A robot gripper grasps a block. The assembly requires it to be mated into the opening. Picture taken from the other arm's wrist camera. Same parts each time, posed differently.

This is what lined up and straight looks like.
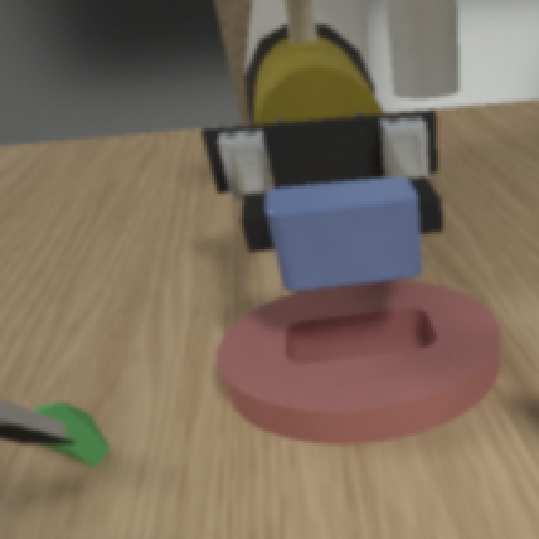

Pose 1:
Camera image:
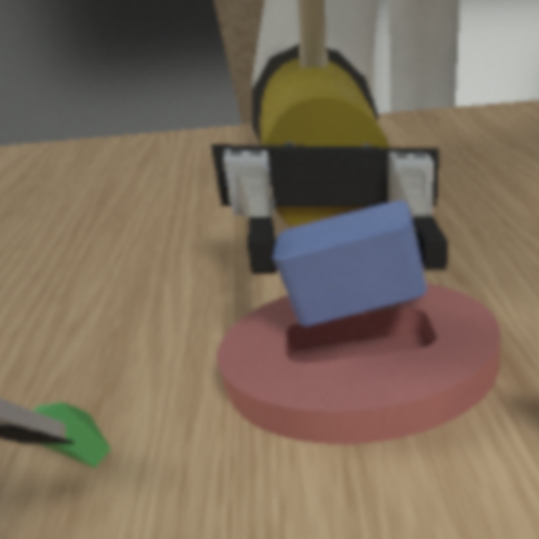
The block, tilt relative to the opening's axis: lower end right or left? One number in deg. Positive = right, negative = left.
10

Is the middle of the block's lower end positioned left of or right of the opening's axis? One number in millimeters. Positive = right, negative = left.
3

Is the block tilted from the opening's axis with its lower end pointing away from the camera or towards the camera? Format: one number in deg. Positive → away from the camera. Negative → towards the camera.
0

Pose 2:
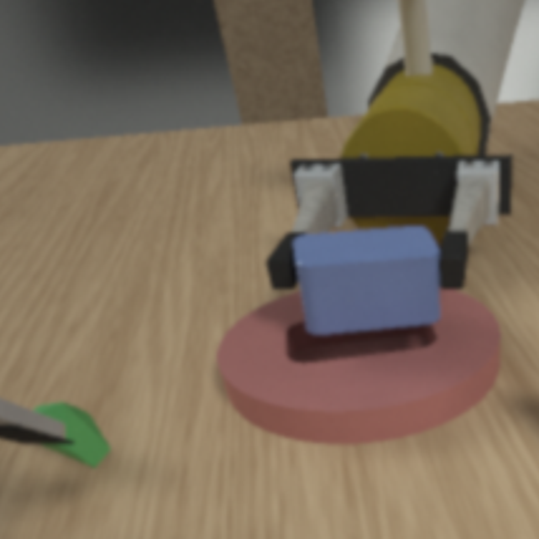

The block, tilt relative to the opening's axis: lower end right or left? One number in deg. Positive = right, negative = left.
-2

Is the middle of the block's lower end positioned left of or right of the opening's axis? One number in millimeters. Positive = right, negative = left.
5

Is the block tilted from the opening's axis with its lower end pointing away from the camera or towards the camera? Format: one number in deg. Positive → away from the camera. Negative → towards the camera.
1

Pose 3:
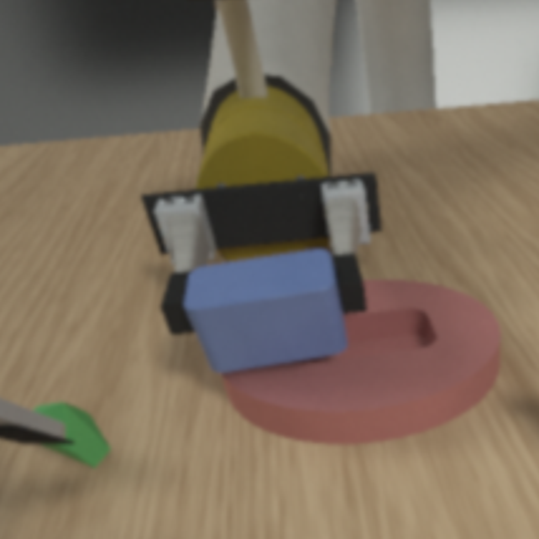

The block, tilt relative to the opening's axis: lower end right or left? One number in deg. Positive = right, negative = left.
3

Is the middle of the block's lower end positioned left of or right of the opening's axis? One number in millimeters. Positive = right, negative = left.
-29

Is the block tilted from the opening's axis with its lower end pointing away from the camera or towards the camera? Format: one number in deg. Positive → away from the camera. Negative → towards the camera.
6

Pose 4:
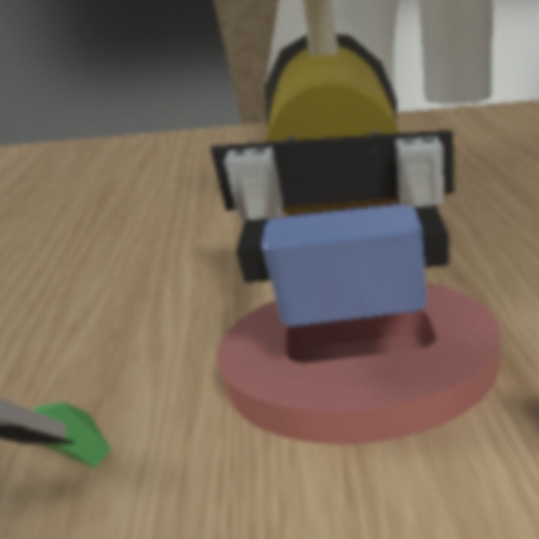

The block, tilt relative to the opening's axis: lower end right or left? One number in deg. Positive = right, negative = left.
1

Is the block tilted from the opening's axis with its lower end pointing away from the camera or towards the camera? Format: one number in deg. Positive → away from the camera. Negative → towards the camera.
0
